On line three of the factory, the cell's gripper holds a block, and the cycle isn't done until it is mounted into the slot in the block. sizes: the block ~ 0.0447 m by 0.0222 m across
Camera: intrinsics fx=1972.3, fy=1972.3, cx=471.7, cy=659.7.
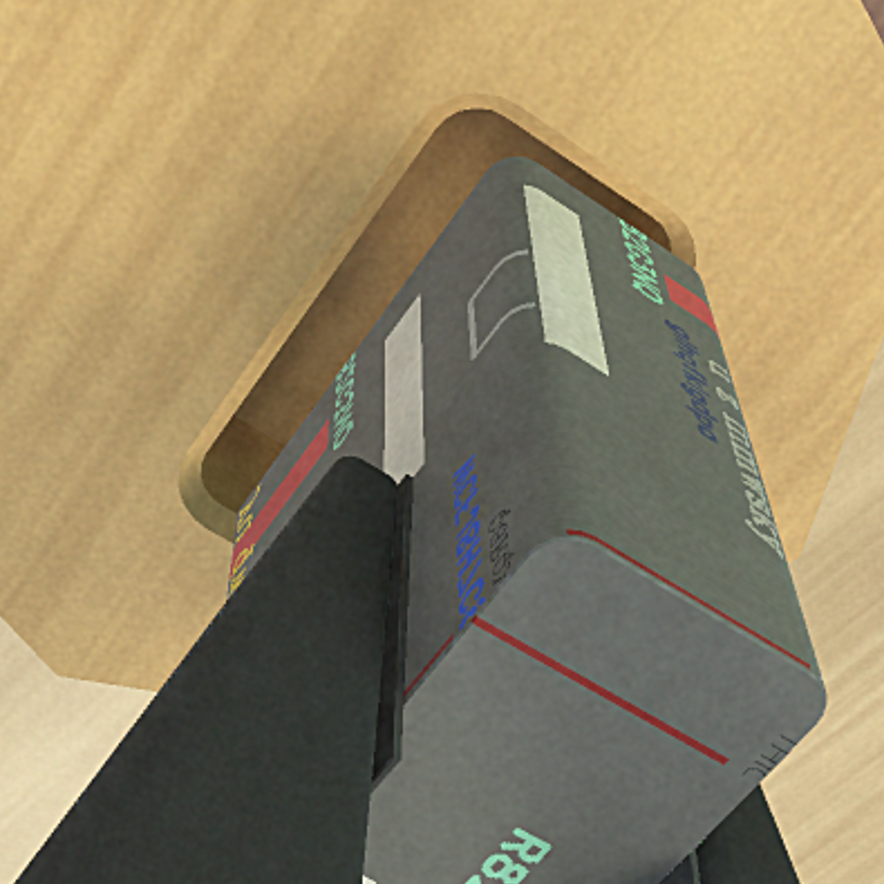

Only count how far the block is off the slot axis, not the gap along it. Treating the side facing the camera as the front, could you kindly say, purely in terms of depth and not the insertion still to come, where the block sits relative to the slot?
In front of it
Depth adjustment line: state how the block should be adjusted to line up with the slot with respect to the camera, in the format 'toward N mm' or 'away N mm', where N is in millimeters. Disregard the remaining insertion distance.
away 1.2 mm
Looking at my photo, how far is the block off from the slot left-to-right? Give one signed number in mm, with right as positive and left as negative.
+2.9 mm
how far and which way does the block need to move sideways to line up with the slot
2.9 mm left
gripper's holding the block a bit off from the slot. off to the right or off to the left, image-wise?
to the right
